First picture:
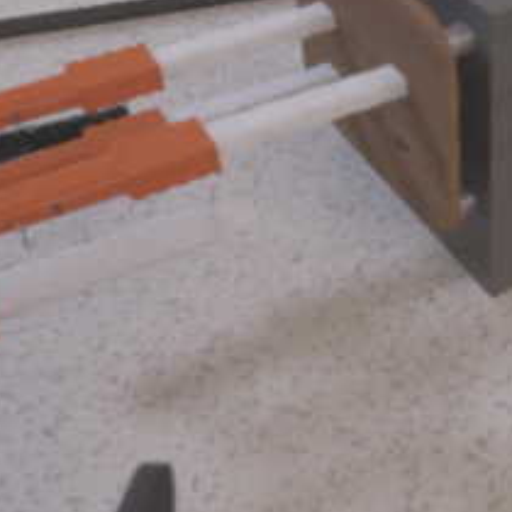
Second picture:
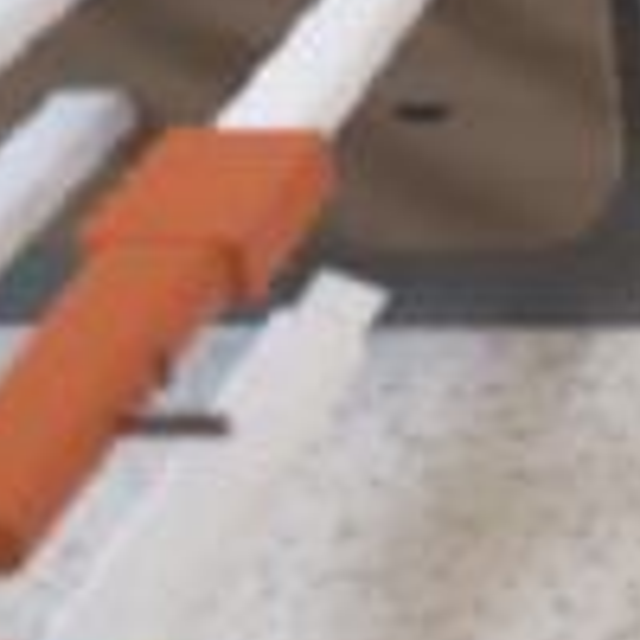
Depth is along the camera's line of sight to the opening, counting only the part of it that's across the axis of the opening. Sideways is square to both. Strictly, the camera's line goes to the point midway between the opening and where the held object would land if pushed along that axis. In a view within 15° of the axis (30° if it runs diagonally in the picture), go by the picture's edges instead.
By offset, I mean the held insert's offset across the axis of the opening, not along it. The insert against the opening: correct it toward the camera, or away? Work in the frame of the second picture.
away
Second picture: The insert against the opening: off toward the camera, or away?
toward the camera
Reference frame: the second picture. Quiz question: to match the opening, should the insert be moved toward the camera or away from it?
Away from it
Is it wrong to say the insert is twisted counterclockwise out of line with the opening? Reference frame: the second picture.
Yes
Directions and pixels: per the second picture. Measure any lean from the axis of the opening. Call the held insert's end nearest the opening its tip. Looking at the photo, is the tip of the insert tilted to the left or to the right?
To the right.
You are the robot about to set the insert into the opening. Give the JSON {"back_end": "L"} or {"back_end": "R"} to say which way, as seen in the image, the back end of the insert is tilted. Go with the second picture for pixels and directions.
{"back_end": "L"}
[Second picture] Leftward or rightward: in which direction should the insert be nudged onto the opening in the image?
Leftward
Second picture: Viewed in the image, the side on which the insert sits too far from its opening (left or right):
Right
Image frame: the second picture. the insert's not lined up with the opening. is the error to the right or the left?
to the right
